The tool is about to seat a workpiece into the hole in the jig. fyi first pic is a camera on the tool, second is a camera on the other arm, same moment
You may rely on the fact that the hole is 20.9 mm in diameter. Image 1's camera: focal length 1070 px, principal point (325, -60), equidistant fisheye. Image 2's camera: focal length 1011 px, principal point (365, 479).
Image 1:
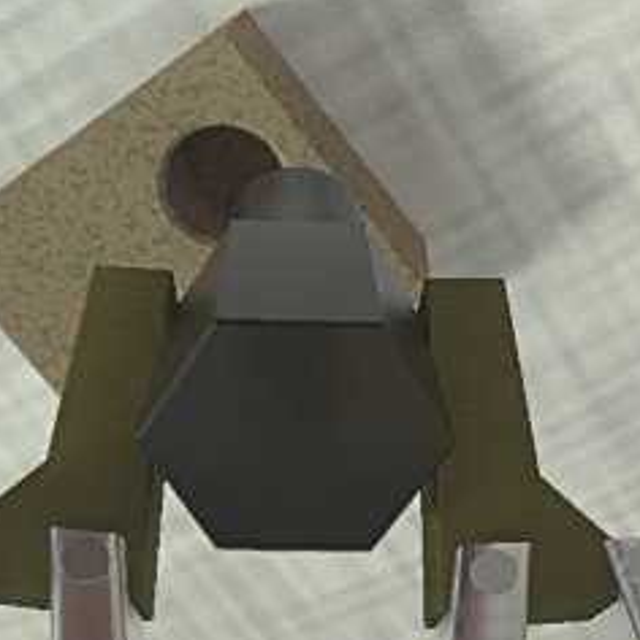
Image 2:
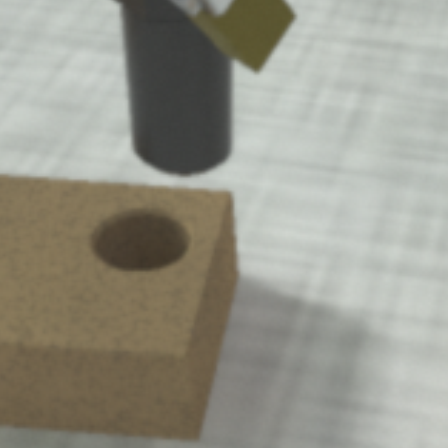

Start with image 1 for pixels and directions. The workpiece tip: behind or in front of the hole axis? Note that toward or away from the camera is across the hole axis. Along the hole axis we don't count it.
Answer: In front
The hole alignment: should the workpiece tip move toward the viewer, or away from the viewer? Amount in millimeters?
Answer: 7.0 mm away
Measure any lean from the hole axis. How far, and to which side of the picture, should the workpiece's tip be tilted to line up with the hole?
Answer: 4° to the right
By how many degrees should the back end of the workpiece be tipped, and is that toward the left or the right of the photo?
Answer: 4°, toward the left.
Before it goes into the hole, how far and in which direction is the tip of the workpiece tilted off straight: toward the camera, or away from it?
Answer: 3° away from the camera
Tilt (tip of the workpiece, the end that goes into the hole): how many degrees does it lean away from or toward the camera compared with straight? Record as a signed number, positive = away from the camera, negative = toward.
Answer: 3°
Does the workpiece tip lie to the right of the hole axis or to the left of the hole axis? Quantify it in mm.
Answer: 12.7 mm right
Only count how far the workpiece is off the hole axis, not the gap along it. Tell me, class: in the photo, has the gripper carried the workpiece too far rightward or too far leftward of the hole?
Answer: It has carried it too far rightward.
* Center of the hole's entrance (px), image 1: (223, 185)
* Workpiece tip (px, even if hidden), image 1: (296, 228)
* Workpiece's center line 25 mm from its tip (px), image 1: (296, 296)
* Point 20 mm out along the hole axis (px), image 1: (204, 226)
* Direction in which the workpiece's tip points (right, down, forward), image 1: [-0.02, -0.06, 1.00]
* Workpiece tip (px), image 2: (183, 151)
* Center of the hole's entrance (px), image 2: (142, 238)
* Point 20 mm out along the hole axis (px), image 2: (129, 158)
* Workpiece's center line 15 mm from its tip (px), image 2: (180, 81)
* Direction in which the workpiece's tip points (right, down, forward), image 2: [-0.10, 0.61, 0.78]
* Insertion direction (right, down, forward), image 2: [-0.03, 0.64, 0.77]
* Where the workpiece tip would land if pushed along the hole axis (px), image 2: (196, 261)
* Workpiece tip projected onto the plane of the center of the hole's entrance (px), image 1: (309, 172)
